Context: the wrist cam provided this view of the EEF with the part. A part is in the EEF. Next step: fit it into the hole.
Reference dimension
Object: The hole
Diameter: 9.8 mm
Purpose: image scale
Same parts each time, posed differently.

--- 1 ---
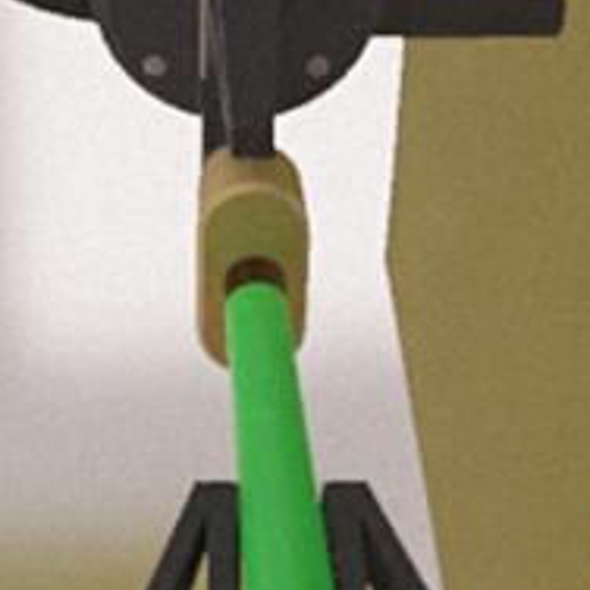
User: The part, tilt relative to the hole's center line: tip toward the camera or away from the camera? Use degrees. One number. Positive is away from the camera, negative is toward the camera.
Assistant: 0

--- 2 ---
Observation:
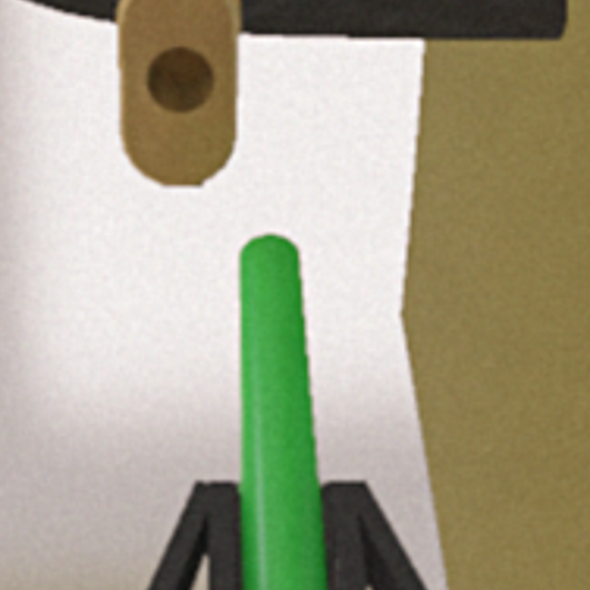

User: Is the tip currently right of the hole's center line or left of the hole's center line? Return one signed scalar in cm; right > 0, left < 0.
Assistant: 1.3

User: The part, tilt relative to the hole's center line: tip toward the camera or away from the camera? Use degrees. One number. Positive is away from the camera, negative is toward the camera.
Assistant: -16

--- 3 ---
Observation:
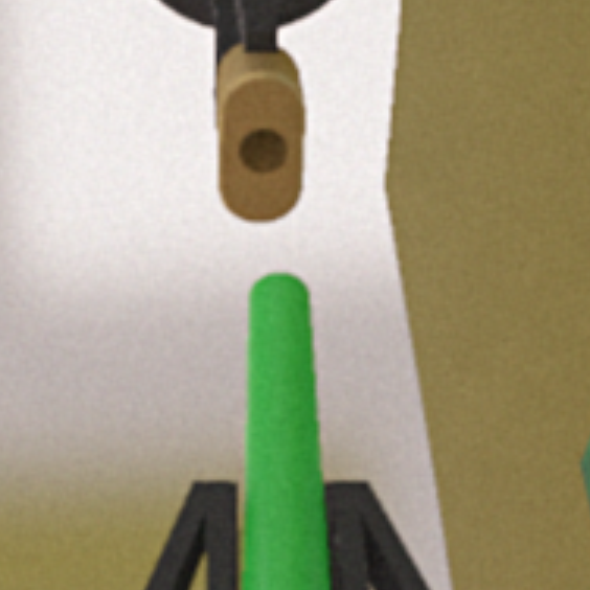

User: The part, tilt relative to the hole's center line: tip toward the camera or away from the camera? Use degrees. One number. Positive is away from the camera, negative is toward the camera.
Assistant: 1
